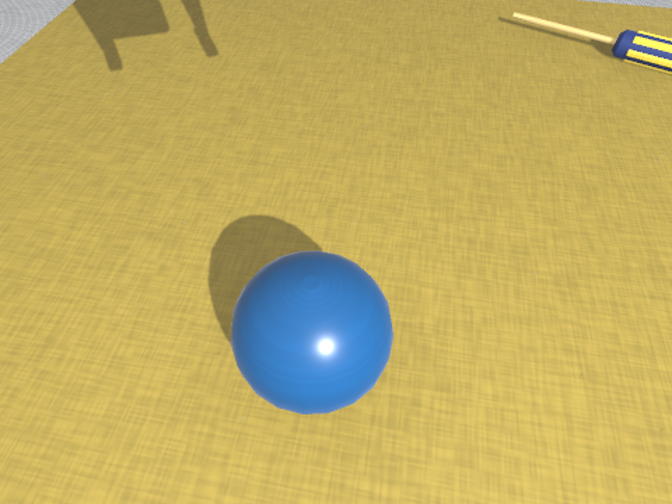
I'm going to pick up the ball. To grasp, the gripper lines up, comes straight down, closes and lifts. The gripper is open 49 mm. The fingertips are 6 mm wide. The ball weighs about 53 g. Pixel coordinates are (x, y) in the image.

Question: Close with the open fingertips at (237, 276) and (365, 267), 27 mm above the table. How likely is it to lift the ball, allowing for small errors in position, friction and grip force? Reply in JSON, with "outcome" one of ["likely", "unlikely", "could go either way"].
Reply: {"outcome": "unlikely"}
